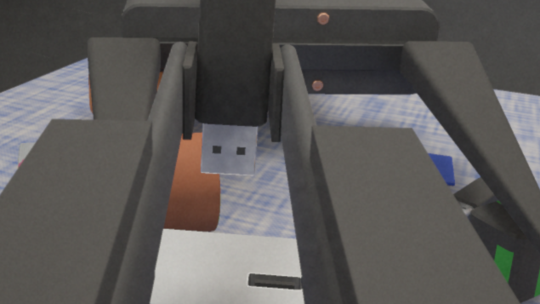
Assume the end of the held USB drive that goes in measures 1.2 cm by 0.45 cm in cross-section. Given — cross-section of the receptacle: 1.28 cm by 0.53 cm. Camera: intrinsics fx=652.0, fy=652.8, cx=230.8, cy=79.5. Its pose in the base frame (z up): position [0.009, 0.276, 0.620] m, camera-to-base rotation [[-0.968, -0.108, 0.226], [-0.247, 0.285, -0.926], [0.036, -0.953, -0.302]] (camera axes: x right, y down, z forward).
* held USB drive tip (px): [227, 170]
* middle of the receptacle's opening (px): [274, 281]
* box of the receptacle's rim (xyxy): [247, 273, 301, 290]
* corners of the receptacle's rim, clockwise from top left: [248, 273], [301, 277], [301, 290], [247, 286]
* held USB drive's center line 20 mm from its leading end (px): [232, 84]
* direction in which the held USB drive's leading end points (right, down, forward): [-0.06, 0.97, 0.24]
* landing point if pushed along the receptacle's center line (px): [223, 282]

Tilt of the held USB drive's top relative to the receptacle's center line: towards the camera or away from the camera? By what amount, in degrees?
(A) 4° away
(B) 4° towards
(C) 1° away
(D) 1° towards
A

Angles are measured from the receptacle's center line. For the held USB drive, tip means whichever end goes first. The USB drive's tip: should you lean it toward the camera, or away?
away

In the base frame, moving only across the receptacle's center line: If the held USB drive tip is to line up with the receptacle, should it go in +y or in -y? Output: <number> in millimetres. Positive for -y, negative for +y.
4

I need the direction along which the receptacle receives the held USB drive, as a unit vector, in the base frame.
[0.00, 0.00, -1.00]

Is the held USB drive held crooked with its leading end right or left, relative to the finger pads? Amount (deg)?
2° left

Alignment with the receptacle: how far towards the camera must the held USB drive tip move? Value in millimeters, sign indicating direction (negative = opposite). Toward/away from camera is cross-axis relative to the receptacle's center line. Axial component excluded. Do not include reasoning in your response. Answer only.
-2

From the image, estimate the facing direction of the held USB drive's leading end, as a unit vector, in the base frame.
[0.01, 0.07, -1.00]

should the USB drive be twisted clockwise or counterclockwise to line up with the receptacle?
clockwise

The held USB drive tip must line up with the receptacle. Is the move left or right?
right

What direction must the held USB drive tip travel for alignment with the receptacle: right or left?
right
